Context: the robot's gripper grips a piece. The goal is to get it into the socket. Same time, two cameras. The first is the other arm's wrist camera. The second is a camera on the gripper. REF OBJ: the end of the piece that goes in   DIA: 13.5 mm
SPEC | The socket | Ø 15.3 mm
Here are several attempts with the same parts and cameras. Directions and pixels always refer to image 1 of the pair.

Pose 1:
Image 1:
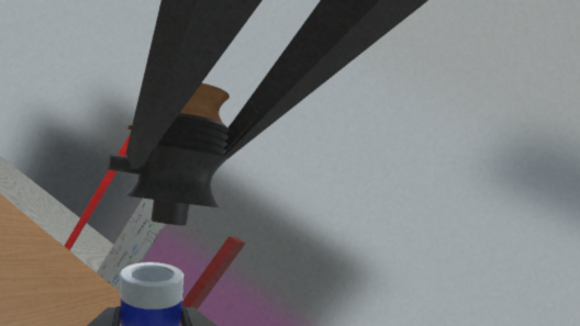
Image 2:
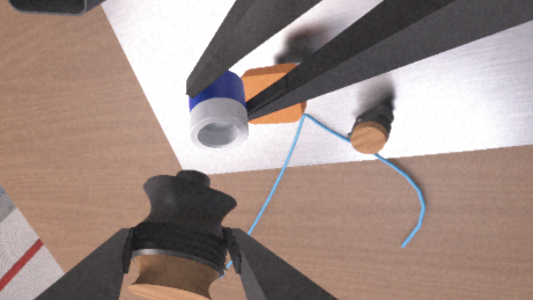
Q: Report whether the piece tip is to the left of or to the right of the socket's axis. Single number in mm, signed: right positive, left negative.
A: +5.5
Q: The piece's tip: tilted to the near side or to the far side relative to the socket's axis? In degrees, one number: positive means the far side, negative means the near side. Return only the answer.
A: -11
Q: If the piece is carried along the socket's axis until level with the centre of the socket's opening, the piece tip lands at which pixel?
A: (166, 264)
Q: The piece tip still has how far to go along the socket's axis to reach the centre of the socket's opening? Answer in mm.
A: 16.3 mm

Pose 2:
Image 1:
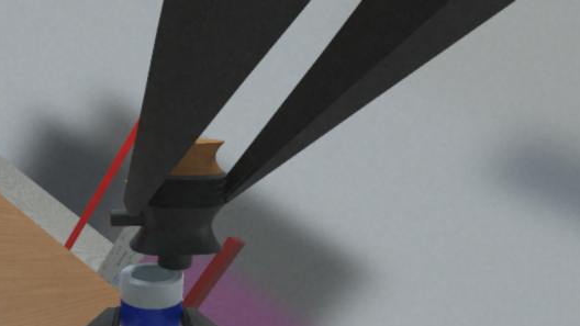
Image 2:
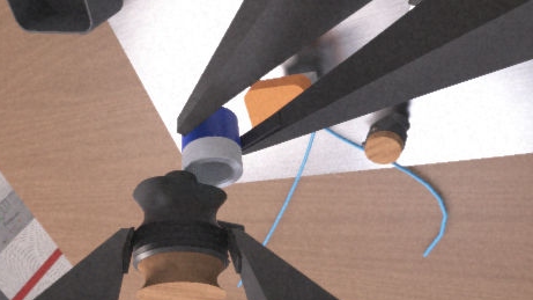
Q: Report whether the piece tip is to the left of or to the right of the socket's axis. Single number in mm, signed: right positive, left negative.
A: +8.4
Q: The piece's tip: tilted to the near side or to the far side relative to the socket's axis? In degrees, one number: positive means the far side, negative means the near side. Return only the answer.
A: 0
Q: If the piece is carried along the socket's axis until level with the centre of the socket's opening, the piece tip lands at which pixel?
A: (174, 264)
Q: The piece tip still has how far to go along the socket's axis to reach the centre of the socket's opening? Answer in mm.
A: 0.2 mm

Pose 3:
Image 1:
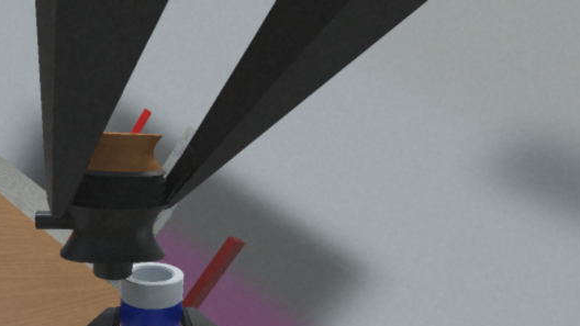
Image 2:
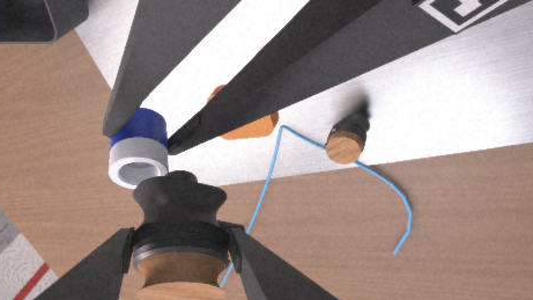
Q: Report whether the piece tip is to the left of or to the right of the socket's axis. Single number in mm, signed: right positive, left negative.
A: -13.8
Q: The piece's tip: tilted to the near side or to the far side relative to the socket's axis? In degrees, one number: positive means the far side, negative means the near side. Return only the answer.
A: -2
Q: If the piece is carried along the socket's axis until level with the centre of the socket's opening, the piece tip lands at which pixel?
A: (112, 280)
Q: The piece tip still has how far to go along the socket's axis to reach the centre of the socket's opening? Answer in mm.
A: 2.5 mm

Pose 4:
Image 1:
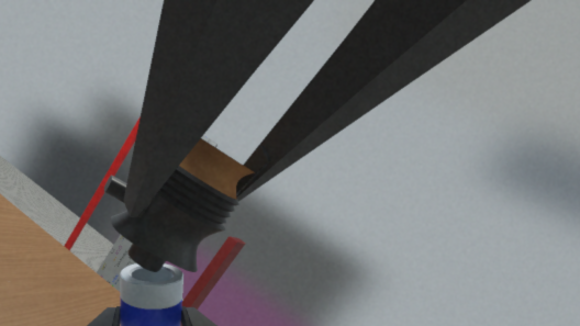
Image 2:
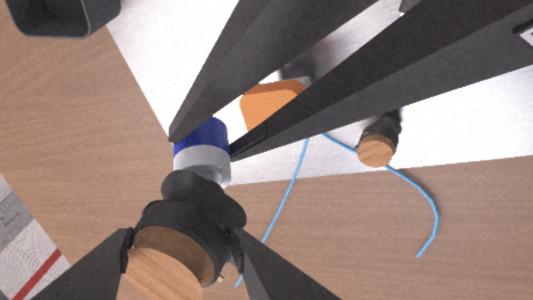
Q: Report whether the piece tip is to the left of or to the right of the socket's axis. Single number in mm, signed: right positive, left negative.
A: -3.2
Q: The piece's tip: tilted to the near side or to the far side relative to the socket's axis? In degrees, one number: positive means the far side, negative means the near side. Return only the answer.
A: +1
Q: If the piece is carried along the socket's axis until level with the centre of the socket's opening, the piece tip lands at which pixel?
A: (143, 273)
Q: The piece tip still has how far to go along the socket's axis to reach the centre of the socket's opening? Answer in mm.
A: 4.5 mm

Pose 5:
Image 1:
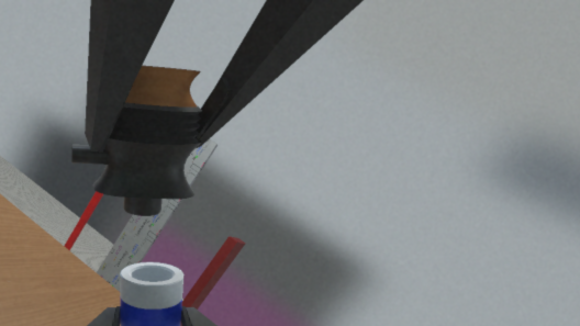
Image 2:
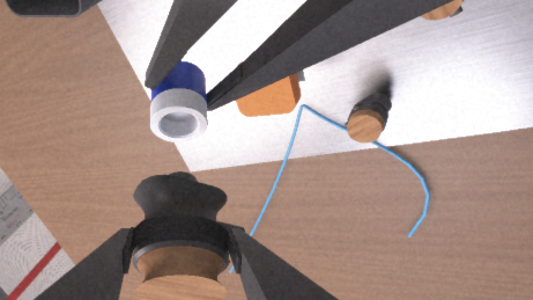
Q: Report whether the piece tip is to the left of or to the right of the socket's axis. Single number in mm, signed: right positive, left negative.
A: -4.1
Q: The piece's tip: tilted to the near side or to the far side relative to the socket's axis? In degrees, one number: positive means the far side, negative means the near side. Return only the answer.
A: +4
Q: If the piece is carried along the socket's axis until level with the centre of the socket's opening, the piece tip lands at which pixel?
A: (141, 267)
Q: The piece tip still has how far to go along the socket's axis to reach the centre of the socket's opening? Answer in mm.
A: 21.7 mm
